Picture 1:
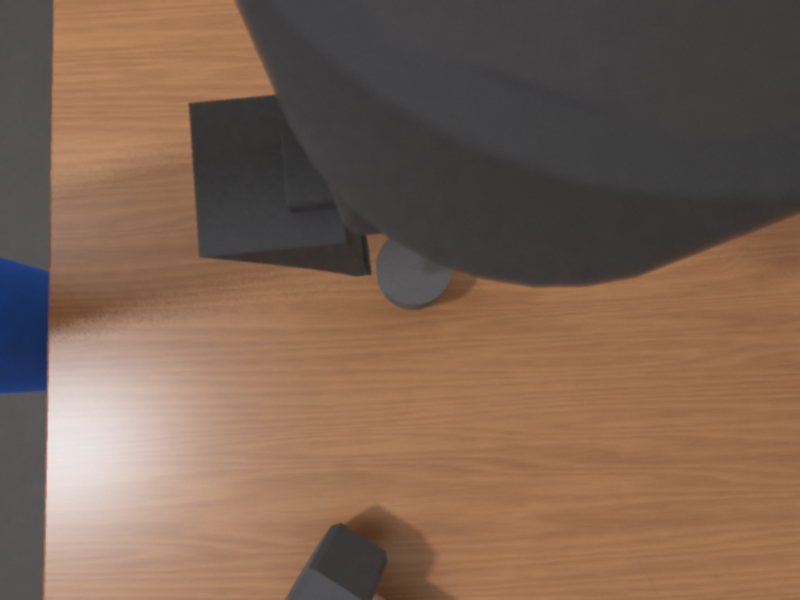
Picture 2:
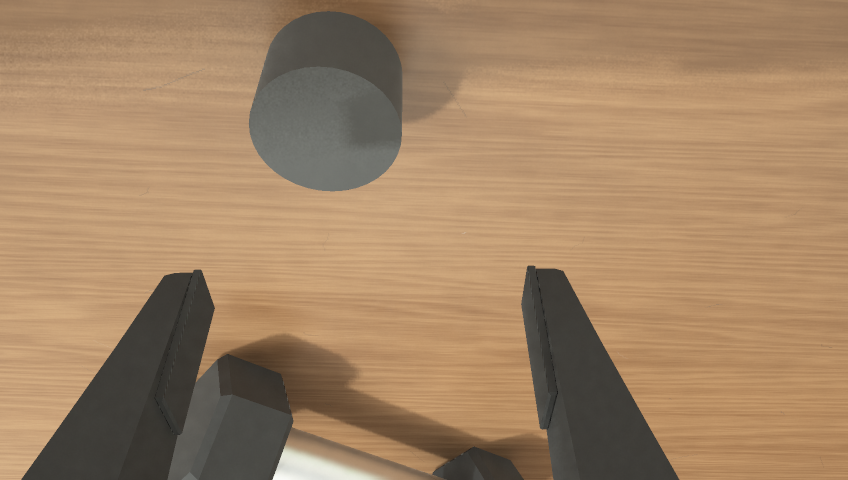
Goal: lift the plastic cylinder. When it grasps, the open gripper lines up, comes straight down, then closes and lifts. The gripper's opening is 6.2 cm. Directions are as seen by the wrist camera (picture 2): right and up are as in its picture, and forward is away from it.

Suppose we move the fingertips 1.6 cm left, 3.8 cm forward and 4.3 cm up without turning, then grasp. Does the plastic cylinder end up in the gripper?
Yes.

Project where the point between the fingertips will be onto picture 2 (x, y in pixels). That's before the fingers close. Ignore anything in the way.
[317, 106]

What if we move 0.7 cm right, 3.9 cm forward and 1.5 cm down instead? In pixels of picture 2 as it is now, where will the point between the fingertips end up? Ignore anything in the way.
[405, 333]
